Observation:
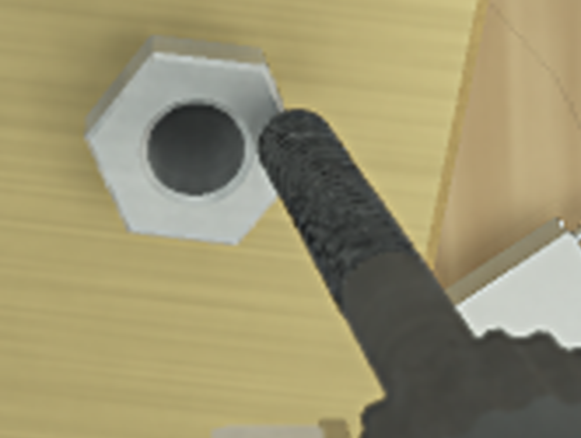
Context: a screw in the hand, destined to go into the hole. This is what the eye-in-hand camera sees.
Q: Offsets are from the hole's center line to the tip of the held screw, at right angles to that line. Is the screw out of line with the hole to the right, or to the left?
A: right
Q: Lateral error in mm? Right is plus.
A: 7 mm
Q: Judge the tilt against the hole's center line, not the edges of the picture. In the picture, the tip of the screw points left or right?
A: left
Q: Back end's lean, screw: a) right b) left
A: a
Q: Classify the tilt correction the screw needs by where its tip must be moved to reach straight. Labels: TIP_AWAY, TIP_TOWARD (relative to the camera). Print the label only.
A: TIP_AWAY
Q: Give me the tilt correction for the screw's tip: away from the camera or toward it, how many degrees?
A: Away from the camera, 3°
